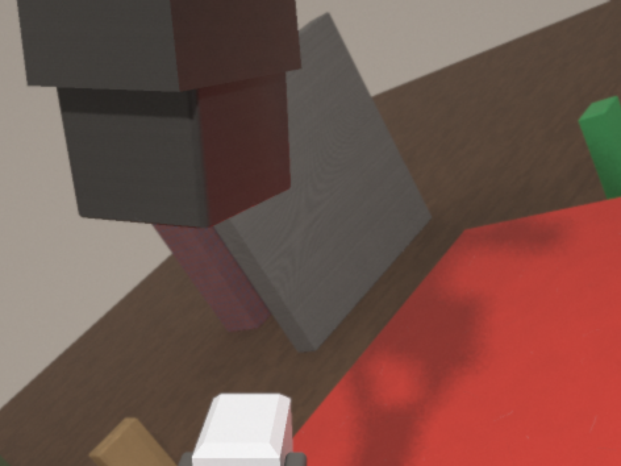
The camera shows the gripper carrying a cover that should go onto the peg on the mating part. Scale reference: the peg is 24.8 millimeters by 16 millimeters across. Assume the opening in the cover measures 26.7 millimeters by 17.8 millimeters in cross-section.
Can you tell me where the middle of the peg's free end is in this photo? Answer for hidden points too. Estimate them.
(243, 417)
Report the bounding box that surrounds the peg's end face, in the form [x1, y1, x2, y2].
[203, 394, 279, 443]
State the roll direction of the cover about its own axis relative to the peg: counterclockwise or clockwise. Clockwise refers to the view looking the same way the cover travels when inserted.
clockwise
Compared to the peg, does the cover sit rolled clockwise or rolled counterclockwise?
clockwise
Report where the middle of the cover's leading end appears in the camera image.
(192, 201)
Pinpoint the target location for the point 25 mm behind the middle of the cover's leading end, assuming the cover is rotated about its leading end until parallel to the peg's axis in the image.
(174, 31)
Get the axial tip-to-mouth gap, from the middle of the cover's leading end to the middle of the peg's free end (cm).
4.1 cm
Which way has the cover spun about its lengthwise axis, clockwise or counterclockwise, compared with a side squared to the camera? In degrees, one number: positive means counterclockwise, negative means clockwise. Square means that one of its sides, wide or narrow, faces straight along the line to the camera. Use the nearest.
-30.8
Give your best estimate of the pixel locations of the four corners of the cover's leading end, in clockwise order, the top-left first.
(74, 217), (180, 179), (294, 187), (207, 229)
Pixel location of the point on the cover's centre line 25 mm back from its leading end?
(174, 31)
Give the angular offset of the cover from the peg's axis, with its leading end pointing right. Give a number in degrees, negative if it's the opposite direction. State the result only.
0.0
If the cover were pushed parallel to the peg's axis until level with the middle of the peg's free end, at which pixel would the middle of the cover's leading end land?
(215, 417)
